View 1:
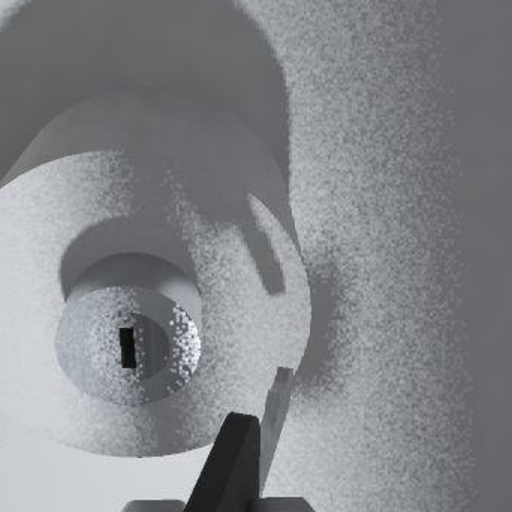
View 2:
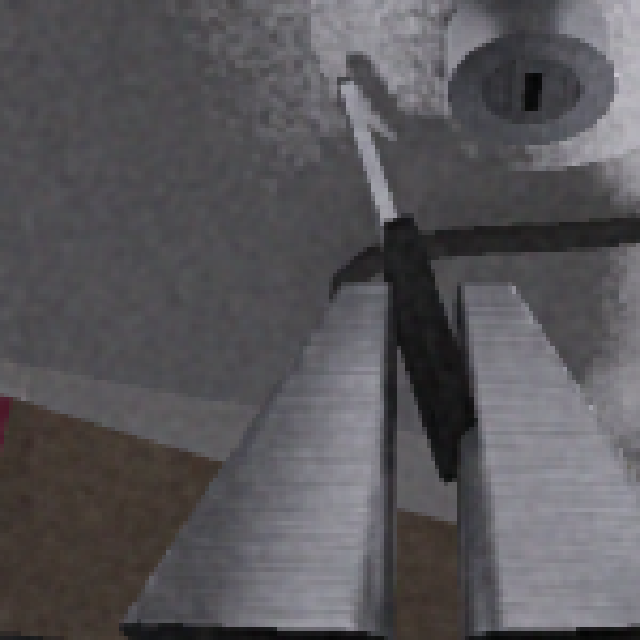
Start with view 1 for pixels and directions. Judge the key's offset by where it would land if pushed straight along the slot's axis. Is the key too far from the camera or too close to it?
Too far from the camera, by 2.9 mm.

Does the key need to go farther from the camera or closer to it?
Closer to the camera, by 2.9 mm.

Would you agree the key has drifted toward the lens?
No

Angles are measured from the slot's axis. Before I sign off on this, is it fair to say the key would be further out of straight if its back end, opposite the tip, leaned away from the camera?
No

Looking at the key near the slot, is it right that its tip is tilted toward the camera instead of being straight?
No

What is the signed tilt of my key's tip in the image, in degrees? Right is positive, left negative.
17°

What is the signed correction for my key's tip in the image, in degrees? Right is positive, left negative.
-17°

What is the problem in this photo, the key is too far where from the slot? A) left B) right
B

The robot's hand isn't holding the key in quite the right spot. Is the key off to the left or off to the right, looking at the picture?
It's off to the right.
